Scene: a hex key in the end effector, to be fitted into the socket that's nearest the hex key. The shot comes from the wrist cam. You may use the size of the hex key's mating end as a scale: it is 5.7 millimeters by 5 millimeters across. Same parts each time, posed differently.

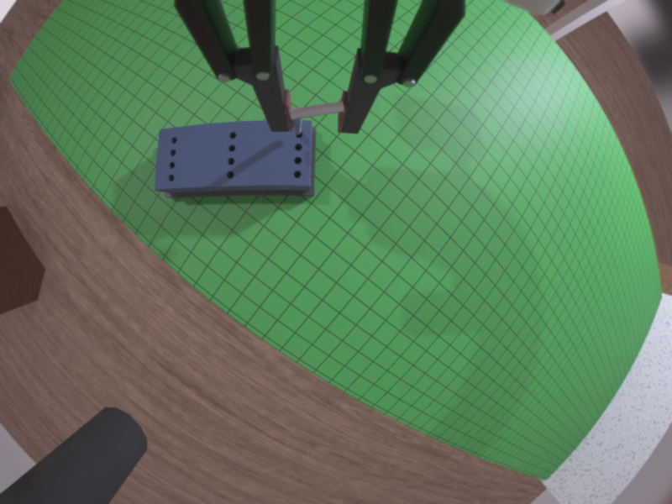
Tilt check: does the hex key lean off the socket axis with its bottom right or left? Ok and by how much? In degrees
left, 1°
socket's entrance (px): (299, 134)
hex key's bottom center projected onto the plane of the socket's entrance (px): (297, 134)

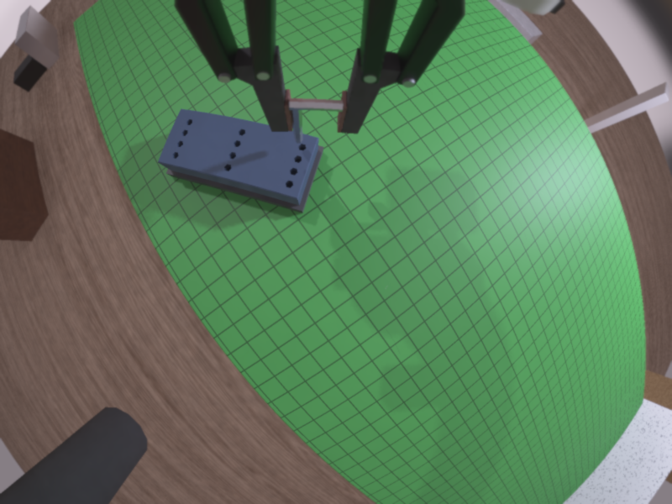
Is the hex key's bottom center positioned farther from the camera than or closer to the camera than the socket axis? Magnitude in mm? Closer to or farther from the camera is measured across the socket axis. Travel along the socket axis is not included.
farther, 0.9 mm
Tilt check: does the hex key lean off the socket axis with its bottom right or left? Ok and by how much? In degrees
left, 1°
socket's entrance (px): (302, 147)
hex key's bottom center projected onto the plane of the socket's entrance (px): (299, 146)

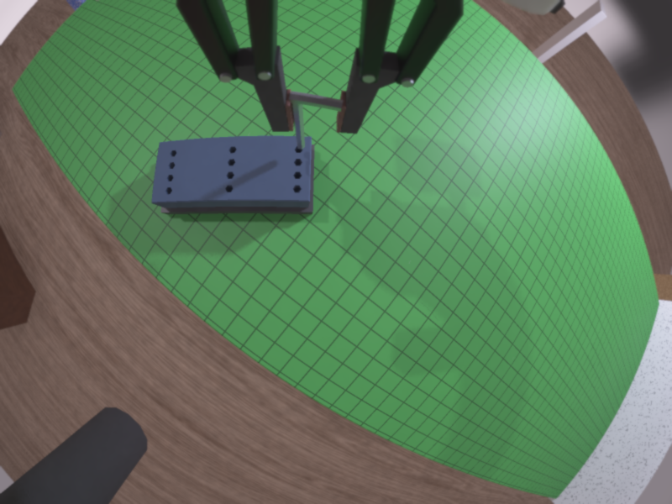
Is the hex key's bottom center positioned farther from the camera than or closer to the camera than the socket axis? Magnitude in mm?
closer, 1.1 mm
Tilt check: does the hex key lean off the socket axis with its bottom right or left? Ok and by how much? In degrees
right, 3°
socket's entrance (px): (298, 149)
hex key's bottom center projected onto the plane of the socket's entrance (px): (300, 151)

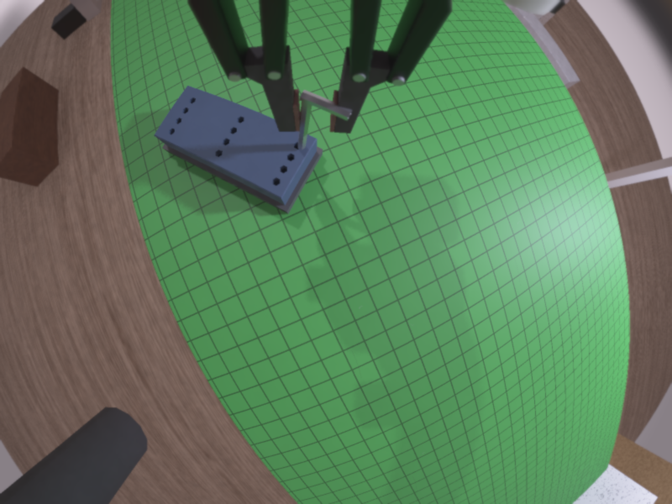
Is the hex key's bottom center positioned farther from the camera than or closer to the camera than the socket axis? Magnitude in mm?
closer, 1.6 mm
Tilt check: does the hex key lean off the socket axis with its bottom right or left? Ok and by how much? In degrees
left, 5°
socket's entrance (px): (297, 145)
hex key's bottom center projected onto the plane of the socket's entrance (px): (301, 147)

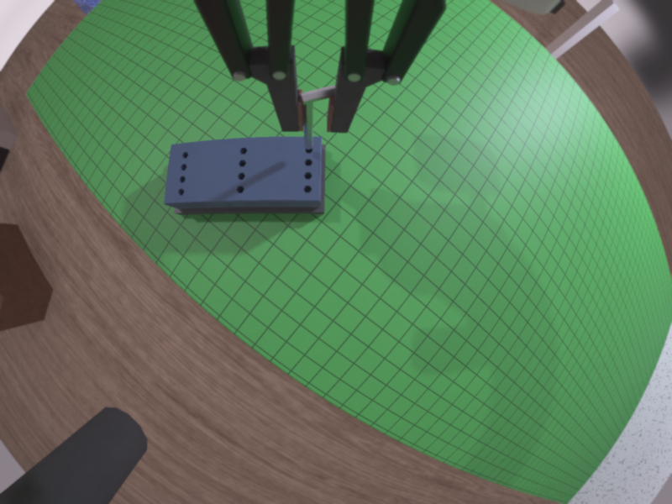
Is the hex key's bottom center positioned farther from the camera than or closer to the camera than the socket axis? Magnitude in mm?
closer, 1.2 mm
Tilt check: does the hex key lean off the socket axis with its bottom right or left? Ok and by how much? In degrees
left, 1°
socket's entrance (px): (308, 149)
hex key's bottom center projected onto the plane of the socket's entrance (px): (309, 151)

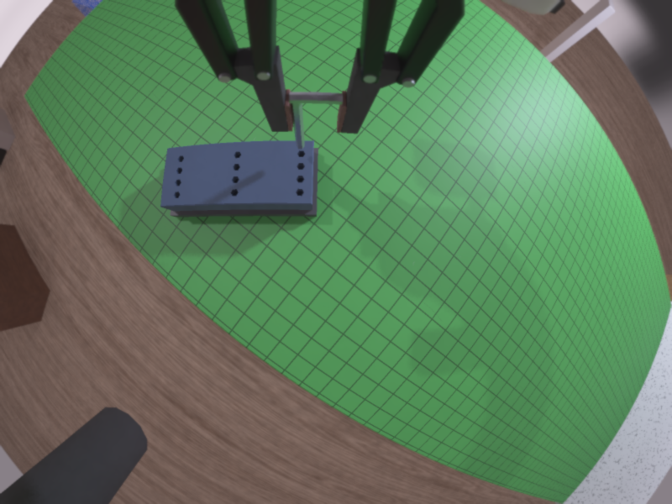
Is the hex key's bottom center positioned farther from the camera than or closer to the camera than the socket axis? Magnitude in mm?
0.0 mm
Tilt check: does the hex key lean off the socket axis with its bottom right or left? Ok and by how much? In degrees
0°
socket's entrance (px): (301, 153)
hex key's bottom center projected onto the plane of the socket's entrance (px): (301, 153)

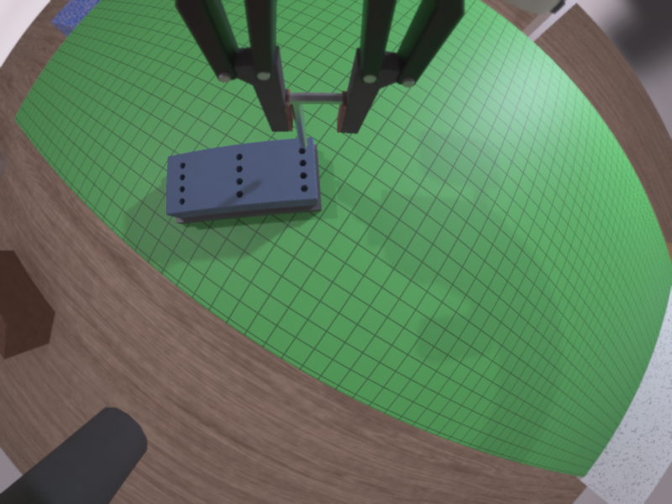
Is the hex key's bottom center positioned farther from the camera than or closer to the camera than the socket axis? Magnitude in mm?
closer, 3.1 mm
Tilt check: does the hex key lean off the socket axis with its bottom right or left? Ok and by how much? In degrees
right, 2°
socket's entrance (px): (302, 150)
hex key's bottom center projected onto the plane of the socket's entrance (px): (304, 154)

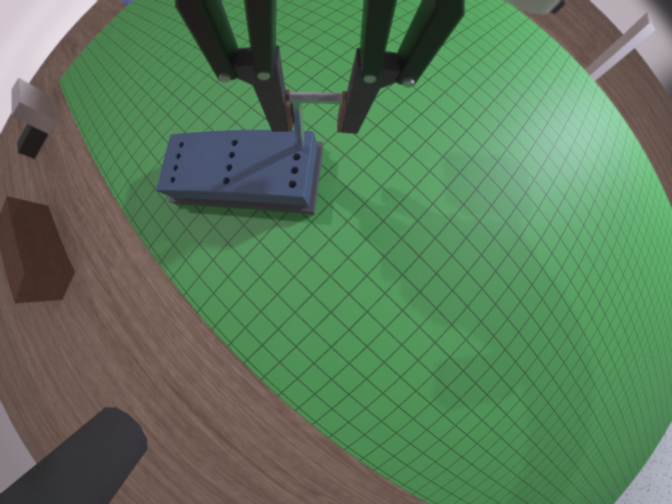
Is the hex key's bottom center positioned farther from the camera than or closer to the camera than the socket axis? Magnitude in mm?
closer, 2.1 mm
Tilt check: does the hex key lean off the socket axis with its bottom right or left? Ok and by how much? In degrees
left, 5°
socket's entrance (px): (298, 144)
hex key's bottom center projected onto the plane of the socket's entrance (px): (300, 146)
